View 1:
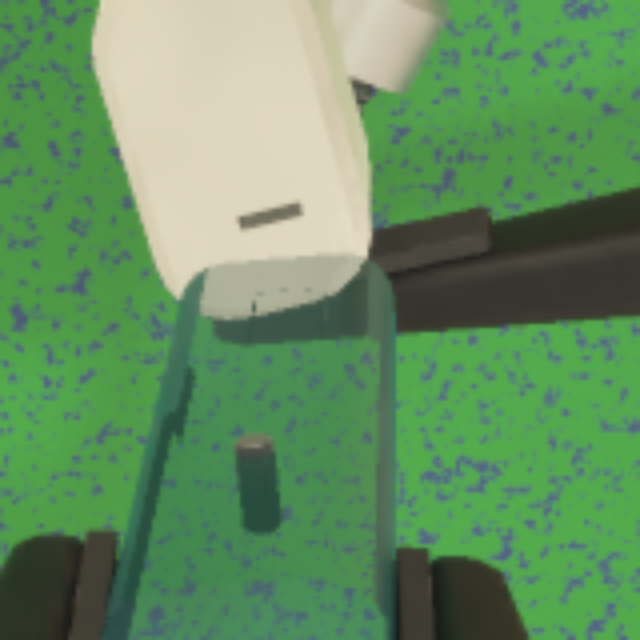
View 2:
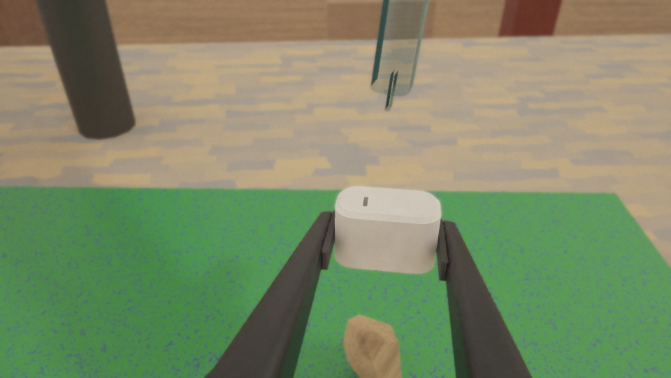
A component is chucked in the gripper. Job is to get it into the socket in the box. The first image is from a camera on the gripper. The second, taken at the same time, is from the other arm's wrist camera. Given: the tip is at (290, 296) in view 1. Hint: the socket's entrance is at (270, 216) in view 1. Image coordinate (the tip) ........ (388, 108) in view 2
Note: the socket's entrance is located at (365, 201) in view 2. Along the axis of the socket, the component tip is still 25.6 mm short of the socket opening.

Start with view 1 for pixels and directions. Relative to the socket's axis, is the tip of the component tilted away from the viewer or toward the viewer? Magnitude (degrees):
5° away
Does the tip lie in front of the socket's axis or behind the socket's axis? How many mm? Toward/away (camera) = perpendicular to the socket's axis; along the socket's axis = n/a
4.8 mm in front
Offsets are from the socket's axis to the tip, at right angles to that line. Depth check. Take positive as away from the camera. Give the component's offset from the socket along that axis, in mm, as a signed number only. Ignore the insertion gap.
-4.8
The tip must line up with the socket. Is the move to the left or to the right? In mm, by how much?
1.5 mm left
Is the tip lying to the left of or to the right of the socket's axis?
Right
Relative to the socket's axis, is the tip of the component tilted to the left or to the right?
Right
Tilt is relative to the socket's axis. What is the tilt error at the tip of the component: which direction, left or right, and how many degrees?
Right, 2°
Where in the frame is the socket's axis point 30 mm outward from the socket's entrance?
(260, 397)
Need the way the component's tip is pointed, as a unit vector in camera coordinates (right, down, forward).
[0.16, -0.35, 0.92]
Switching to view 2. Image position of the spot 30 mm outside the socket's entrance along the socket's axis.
(371, 83)
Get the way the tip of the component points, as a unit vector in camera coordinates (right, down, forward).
[-0.10, 0.86, 0.50]
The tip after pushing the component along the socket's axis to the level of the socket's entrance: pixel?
(381, 208)
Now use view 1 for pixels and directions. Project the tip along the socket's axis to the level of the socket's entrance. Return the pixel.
(295, 151)
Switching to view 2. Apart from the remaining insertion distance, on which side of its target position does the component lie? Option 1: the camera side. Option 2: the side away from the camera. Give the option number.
1
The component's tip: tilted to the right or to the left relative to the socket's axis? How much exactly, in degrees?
5° left
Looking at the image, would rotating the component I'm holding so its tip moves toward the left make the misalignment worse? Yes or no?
Yes
